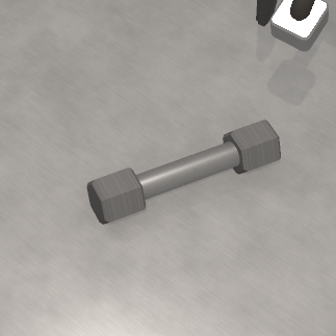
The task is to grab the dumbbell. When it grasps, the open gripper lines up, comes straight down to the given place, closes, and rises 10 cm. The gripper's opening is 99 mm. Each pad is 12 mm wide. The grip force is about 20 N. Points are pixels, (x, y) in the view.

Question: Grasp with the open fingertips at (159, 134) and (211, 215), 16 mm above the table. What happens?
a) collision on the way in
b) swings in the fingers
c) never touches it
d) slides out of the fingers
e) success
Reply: e
